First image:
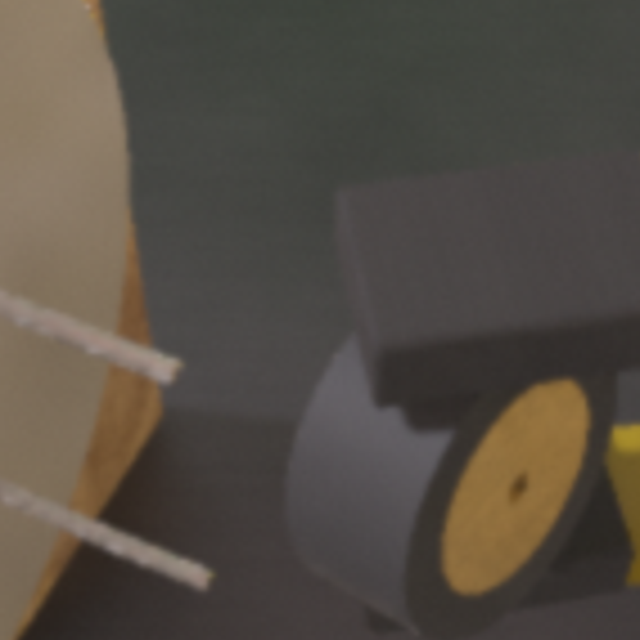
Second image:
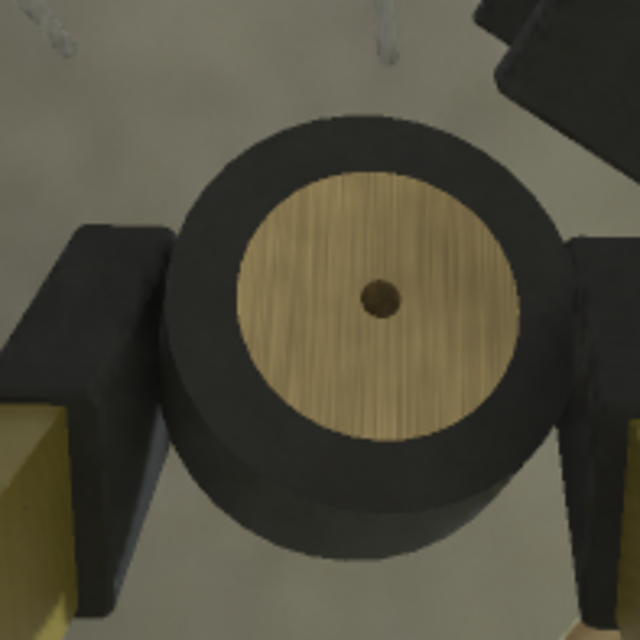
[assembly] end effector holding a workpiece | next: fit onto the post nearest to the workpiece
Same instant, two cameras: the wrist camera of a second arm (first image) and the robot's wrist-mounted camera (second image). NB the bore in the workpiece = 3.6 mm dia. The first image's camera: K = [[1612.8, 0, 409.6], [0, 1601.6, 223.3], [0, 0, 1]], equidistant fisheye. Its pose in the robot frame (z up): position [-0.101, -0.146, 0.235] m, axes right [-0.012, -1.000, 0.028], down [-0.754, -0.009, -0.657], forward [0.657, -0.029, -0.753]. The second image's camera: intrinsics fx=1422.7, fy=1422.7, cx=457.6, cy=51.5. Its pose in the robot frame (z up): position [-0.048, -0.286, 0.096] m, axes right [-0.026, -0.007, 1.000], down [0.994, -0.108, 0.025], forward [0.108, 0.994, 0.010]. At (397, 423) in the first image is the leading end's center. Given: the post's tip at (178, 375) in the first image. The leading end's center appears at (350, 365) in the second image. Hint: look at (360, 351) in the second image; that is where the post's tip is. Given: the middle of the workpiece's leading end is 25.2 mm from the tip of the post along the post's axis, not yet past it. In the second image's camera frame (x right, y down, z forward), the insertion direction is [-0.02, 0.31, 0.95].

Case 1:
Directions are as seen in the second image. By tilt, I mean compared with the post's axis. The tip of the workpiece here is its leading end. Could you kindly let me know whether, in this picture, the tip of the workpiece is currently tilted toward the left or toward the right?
The tip is tilted toward the left.

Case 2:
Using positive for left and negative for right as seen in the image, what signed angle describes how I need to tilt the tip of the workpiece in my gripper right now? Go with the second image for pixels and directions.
-12°

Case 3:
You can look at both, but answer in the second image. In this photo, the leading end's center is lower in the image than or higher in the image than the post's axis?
lower
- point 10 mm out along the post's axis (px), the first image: (257, 405)

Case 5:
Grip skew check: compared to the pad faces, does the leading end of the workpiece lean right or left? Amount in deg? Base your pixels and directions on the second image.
left, 12°
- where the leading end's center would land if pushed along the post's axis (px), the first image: (195, 346)
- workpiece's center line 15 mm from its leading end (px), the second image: (377, 306)
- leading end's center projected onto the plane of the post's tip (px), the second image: (362, 387)
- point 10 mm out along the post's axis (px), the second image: (356, 340)

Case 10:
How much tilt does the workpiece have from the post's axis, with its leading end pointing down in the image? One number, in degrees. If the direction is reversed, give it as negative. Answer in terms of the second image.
+15

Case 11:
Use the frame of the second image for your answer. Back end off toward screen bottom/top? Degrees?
Toward screen top, 15°
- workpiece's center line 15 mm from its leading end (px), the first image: (505, 481)
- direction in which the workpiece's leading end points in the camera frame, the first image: [-0.77, -0.35, 0.54]
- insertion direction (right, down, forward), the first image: [-0.92, -0.32, 0.24]
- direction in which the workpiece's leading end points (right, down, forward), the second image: [-0.22, 0.53, 0.82]

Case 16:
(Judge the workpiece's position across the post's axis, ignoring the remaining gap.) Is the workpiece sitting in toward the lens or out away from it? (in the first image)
out

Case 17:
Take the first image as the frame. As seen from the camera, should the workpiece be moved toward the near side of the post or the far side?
near

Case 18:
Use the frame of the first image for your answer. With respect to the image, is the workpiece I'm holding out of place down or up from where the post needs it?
up

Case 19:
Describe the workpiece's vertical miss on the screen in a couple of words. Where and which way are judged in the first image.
Too far up

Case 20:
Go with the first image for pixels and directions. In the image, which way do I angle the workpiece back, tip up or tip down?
Tip down

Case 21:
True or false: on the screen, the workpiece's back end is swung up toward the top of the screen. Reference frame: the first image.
False
